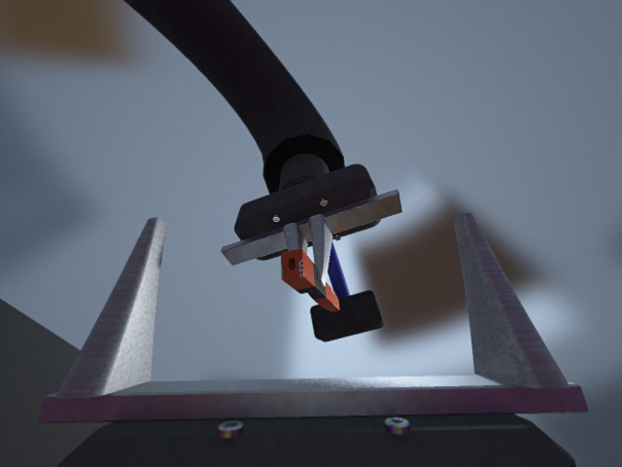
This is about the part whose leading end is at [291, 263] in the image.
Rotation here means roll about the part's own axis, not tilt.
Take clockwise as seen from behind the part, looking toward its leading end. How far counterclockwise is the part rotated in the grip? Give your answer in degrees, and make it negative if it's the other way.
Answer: 6

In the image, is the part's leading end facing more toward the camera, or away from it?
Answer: toward
